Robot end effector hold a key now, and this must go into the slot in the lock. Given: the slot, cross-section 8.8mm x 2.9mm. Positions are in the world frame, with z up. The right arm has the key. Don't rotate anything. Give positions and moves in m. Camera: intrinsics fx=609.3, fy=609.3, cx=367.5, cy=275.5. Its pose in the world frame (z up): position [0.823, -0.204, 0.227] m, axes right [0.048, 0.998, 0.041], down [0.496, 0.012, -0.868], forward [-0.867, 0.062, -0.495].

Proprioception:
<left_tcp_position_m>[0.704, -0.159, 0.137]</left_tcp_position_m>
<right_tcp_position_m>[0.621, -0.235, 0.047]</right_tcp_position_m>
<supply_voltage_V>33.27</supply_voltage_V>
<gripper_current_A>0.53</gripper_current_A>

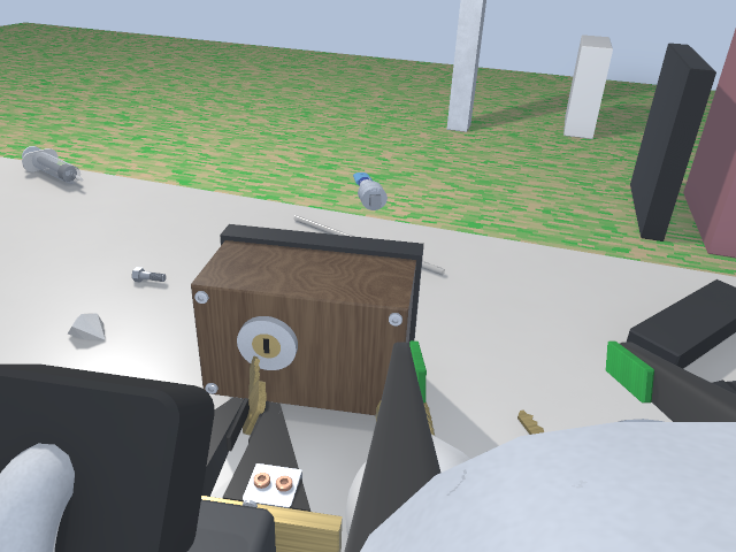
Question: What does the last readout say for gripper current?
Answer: 0.53 A
